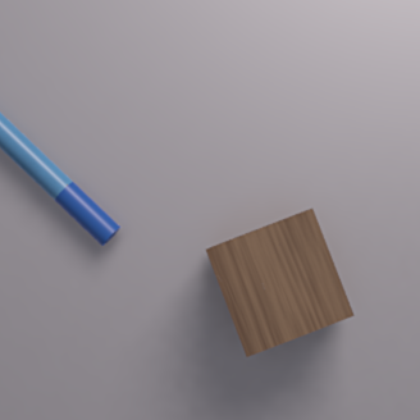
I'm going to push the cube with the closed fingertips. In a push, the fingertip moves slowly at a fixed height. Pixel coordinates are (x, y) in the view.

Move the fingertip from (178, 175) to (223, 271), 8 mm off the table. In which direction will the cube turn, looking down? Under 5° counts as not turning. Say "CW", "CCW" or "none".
CCW
